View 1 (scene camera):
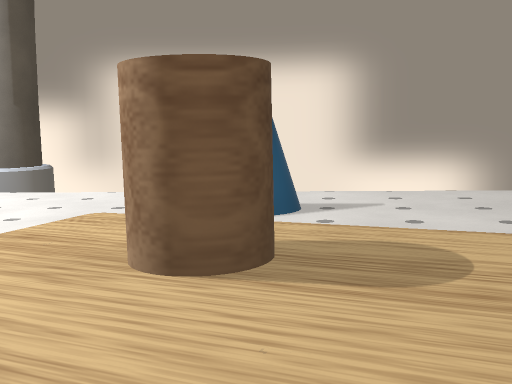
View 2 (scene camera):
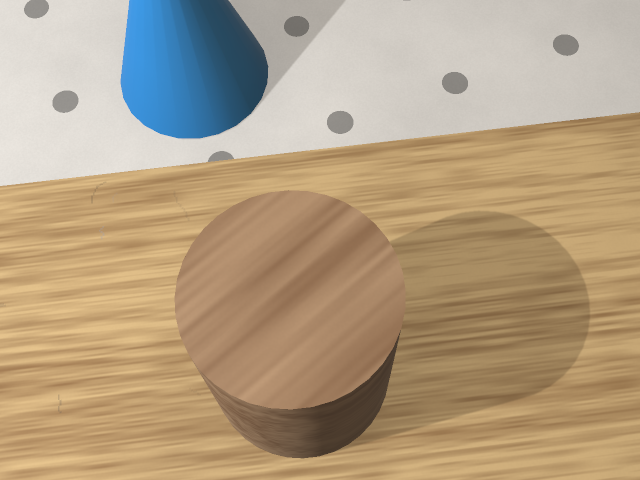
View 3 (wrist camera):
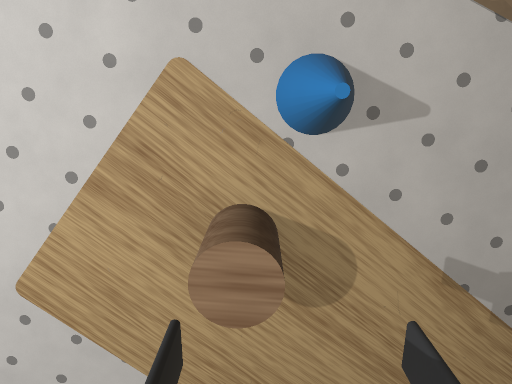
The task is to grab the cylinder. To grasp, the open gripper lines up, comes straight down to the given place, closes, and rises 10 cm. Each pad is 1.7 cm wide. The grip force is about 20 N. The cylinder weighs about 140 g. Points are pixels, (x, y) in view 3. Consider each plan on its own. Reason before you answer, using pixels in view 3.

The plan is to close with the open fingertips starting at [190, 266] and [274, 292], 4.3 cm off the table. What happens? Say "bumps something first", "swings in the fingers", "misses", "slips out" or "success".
Way in: clear.
The fingers overlap it by 3.7 cm from their tips.
Width at the pads: 5.8 cm
Once gripped, the pads press on it about 15° from head-on.
Weight: about 140 g
Center of mass: [240, 258], 1.7 cm horizontally from the middle of where it's gripped
The pads can hold that.
Answer: success

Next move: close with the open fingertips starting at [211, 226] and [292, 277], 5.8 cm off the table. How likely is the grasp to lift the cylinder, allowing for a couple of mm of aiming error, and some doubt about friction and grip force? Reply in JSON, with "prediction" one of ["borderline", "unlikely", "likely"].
Way in: clear.
The fingers overlap it by 2.1 cm from their tips.
Width at the pads: 5.8 cm
Once gripped, the pads press on it about 15° from head-on.
Weight: about 140 g
Center of mass: [240, 258], 1.7 cm horizontally from the middle of where it's gripped
The pads can hold that.
Answer: {"prediction": "likely"}

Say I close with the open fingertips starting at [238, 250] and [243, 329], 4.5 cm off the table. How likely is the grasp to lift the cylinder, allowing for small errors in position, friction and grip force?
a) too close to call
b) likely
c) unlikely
Way in: a finger hits the cylinder at [224, 270].
Answer: c

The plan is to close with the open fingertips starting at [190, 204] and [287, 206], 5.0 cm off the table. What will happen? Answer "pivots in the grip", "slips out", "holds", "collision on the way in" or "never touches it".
Way in: clear.
Between the pads: nothing. They close 0.5 cm to the side of it.
Answer: never touches it

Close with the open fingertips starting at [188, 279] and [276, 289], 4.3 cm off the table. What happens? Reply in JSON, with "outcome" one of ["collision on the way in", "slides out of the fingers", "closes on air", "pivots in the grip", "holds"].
Way in: clear.
The fingers overlap it by 3.6 cm from their tips.
Width at the pads: 5.6 cm
Once gripped, the pads press on it about 15° from head-on.
Weight: about 140 g
Center of mass: [240, 258], 2.1 cm horizontally from the middle of where it's gripped
The pads can hold that.
Answer: {"outcome": "holds"}
